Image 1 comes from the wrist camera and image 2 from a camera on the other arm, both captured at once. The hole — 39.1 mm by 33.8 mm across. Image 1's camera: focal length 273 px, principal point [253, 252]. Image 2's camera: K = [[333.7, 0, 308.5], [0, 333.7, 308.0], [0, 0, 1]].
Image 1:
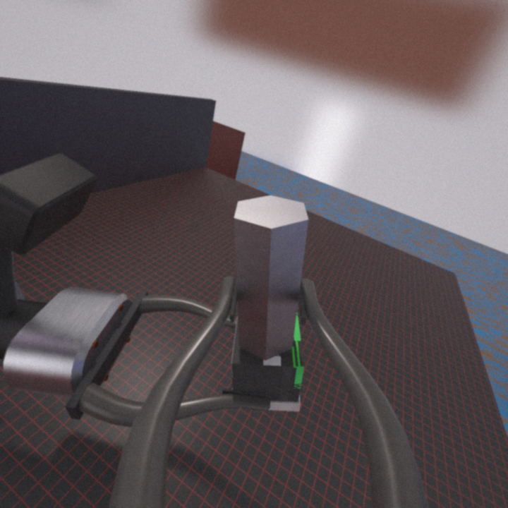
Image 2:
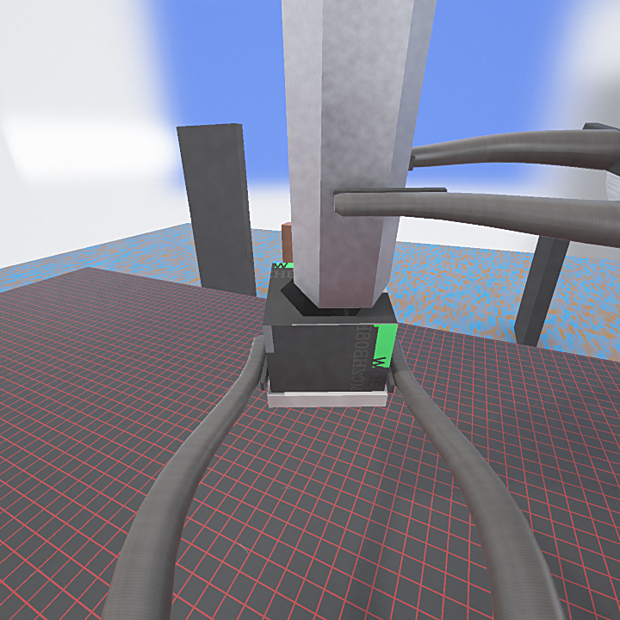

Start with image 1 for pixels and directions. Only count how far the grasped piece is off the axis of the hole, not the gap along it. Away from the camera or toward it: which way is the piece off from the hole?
toward
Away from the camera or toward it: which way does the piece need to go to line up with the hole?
away
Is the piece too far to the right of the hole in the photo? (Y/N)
N
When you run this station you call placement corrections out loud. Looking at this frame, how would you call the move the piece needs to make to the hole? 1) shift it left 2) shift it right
2
